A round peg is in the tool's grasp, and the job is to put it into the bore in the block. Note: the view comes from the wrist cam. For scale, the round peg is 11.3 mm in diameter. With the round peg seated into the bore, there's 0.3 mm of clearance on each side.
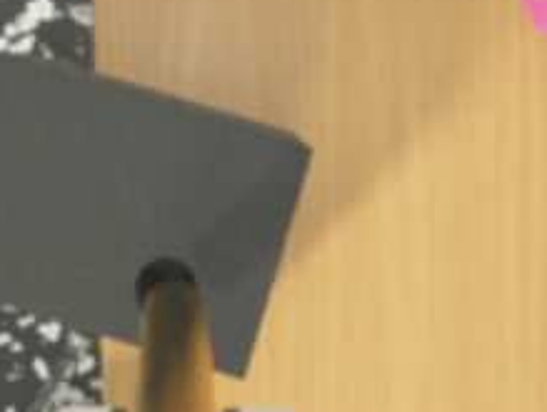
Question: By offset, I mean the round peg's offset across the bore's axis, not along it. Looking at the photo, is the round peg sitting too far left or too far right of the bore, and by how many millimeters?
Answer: Too far right, 1.9 mm
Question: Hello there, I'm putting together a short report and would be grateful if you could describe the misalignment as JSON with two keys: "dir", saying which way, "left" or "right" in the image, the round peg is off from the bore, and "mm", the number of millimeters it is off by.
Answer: {"dir": "right", "mm": 1.9}
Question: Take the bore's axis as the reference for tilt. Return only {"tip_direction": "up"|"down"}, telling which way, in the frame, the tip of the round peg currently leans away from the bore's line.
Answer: {"tip_direction": "up"}
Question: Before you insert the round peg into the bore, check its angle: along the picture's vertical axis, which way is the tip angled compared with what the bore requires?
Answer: Up
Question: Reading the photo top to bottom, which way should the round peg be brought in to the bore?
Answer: Toward the top
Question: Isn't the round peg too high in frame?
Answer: No
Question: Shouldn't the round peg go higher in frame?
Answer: Yes
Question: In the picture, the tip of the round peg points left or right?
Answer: left
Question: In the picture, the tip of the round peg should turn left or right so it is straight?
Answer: right
